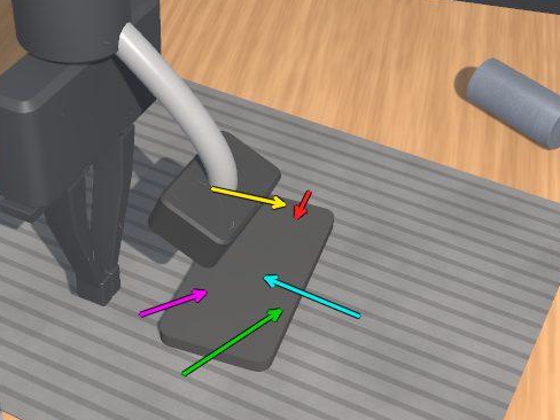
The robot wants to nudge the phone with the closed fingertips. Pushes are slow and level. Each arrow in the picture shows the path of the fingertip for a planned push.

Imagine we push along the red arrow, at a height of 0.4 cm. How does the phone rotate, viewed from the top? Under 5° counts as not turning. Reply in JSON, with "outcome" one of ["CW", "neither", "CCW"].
{"outcome": "neither"}
